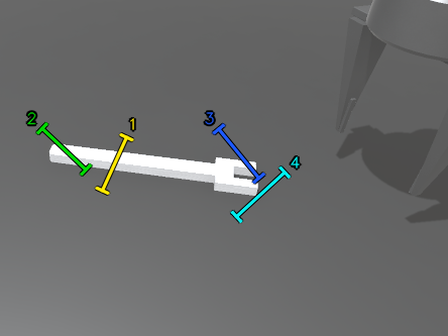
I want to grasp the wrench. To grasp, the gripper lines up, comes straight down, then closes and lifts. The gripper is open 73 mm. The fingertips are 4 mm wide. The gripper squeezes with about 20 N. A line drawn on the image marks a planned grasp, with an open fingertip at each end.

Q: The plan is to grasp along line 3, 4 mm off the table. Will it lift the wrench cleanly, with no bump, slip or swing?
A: No.
